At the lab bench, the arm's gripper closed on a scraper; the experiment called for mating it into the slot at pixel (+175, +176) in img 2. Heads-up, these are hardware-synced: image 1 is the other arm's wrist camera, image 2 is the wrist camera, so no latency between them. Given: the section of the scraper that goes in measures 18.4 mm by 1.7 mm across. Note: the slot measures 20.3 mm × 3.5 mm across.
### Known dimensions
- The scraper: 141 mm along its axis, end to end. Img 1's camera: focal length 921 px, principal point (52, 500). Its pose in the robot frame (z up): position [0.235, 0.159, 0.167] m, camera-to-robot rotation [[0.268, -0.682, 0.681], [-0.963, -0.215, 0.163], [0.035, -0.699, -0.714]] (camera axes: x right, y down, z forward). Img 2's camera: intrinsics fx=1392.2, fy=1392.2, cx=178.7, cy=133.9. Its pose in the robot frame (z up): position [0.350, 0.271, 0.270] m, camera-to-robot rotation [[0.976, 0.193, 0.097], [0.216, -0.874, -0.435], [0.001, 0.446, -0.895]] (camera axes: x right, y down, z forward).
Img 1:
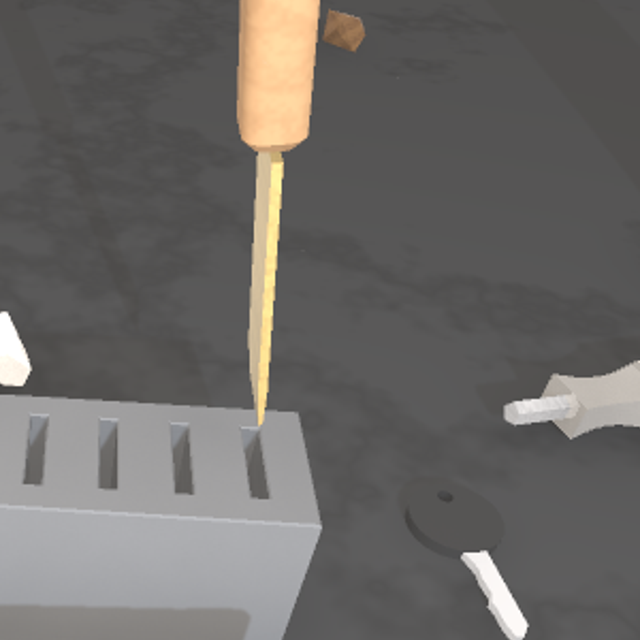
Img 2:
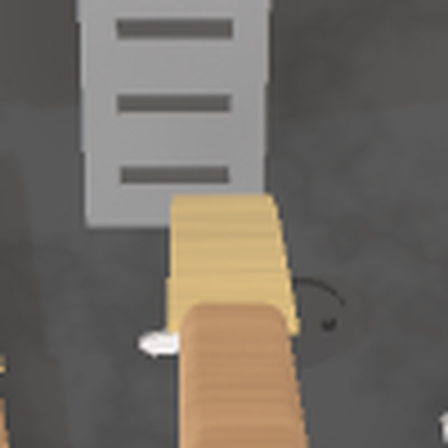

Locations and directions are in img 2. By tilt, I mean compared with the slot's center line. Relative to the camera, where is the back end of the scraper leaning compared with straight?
Toward the camera
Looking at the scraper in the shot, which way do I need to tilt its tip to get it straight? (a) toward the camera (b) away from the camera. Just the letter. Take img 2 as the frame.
a
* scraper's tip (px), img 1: (255, 396)
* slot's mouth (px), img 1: (255, 461)
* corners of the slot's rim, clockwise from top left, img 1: (241, 427), (258, 428), (269, 498), (251, 496)
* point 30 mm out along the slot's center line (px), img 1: (288, 336)
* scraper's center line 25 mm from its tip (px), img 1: (262, 286)
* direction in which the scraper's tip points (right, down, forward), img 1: [0.11, 0.70, 0.71]
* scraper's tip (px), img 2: (222, 197)
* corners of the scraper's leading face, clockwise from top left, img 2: (173, 195), (271, 195), (271, 200), (173, 199)
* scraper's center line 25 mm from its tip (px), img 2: (226, 253)
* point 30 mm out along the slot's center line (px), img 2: (175, 262)
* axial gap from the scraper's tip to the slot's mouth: 9.8 mm
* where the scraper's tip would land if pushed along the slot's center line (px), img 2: (220, 172)
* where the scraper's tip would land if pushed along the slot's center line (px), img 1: (246, 433)
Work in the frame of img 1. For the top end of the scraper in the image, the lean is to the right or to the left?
left
